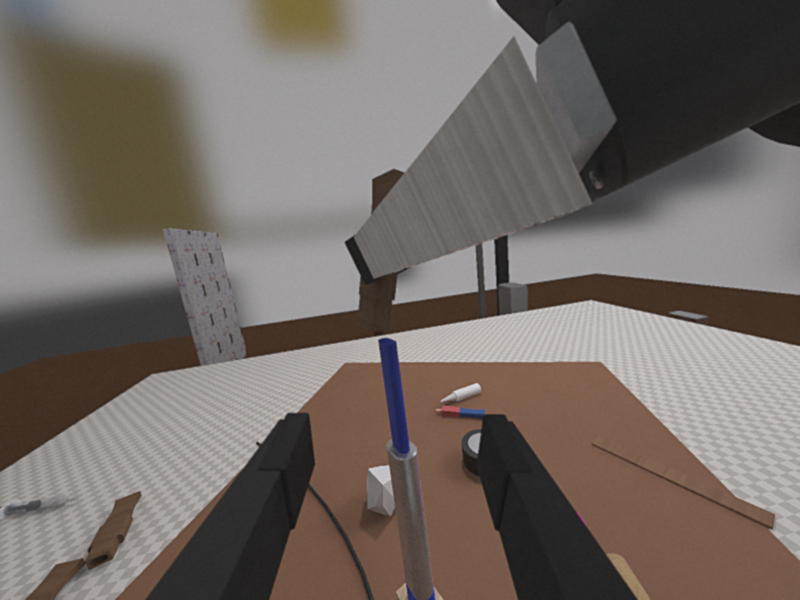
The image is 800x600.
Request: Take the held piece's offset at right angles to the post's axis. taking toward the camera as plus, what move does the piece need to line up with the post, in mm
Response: +12 mm
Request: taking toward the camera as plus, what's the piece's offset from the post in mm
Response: -12 mm
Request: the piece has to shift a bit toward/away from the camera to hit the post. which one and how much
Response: toward, 12 mm
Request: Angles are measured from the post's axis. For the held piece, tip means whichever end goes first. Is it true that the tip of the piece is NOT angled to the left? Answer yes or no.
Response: no
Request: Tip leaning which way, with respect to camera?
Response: Toward the camera.
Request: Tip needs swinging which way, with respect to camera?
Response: Away from the camera.
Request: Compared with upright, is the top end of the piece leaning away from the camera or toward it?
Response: away
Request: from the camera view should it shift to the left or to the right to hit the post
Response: to the right
